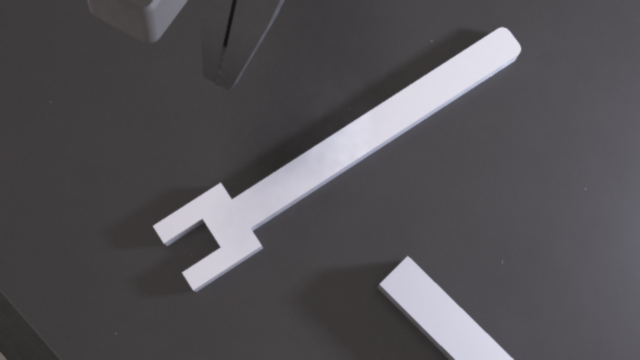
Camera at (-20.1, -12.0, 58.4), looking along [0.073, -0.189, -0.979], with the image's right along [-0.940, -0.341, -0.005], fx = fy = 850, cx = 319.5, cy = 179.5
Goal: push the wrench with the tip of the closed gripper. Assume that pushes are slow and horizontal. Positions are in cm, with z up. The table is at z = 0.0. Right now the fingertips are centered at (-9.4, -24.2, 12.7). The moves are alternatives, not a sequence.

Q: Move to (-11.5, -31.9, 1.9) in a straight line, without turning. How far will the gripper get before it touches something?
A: All the way

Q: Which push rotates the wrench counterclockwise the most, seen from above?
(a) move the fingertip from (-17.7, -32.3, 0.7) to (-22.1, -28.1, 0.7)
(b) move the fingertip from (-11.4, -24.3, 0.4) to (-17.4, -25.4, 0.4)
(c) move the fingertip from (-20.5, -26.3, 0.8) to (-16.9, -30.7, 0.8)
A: (c)

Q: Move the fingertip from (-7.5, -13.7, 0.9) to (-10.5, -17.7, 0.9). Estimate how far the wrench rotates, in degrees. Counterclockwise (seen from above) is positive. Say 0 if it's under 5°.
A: 0
